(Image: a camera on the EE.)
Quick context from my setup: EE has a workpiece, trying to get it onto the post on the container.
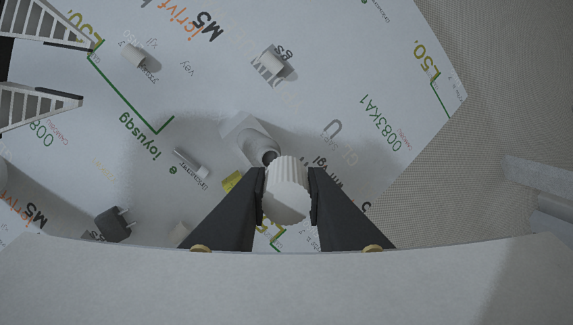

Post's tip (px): (270, 159)
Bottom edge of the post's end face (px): (270, 169)
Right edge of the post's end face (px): (281, 158)
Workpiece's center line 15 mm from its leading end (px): (286, 189)
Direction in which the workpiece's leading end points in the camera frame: [0.00, -0.34, 0.94]
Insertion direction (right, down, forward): [-0.26, -0.20, 0.94]
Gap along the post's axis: 41 mm
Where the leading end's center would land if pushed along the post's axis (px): (267, 157)
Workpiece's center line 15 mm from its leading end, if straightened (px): (296, 184)

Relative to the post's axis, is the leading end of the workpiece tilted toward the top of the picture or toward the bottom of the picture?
Up

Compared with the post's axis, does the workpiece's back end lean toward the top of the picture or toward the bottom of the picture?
Down

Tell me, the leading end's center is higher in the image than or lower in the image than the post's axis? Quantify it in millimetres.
1 mm higher

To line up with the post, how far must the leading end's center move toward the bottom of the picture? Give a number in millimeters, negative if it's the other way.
1

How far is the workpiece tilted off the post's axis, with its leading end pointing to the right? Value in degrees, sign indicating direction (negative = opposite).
15
